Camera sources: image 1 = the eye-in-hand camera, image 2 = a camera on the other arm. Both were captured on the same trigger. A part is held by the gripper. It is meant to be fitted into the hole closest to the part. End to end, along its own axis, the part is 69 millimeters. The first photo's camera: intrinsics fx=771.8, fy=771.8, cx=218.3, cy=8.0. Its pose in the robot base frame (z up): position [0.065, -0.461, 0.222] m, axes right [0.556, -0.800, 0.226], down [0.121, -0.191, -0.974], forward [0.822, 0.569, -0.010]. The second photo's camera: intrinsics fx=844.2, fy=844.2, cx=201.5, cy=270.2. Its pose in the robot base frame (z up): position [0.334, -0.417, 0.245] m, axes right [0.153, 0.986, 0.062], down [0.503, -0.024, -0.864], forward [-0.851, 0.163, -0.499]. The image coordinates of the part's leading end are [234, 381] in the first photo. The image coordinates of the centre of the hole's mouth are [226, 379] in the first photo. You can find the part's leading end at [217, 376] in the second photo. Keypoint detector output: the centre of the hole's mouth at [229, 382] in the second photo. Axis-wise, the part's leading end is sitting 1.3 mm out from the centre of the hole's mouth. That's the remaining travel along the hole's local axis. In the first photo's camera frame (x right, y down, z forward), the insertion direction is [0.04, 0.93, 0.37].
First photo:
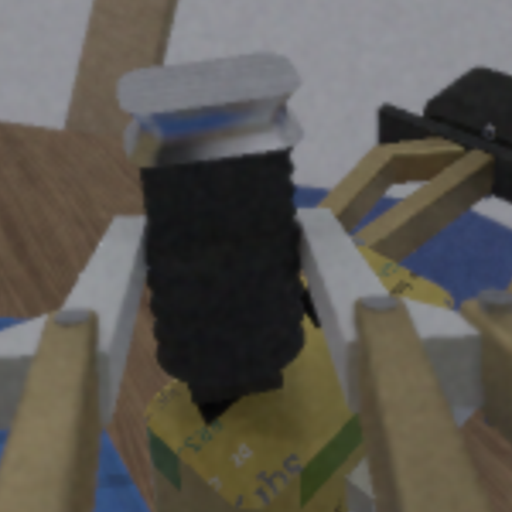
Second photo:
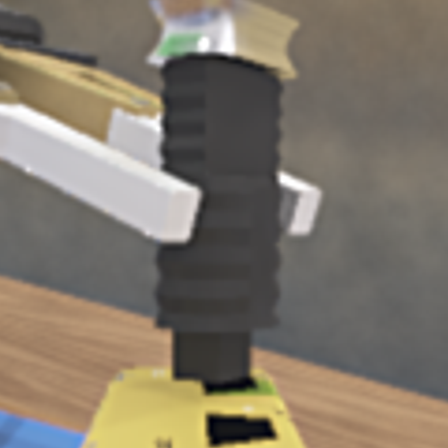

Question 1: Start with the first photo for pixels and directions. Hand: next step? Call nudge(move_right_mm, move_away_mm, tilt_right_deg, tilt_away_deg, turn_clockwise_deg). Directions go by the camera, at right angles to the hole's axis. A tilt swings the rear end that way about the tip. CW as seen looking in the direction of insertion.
nudge(-1.6, 1.8, 2, -1, -36)
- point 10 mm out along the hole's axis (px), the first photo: [225, 342]
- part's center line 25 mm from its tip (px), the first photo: [225, 283]
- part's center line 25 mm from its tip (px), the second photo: [220, 246]
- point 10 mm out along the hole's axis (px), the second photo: [228, 331]
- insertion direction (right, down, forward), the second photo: [0.01, 1.00, 0.07]
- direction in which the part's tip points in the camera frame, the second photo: [-0.02, 1.00, 0.06]
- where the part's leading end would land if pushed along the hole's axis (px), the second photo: [217, 383]
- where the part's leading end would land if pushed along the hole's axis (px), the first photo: [234, 386]
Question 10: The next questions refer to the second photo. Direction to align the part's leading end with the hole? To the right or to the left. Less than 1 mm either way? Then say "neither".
right
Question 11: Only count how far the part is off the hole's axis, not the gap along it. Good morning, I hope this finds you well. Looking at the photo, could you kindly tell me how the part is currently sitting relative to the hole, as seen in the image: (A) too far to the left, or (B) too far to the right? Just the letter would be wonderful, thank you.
A
